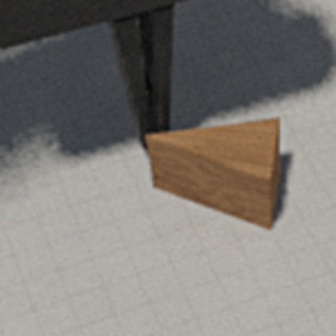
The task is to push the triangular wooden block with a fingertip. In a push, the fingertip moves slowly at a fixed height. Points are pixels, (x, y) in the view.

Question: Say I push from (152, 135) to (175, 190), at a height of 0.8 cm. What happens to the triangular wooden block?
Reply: It slides, and turns counterclockwise by about 35° (seen from above).
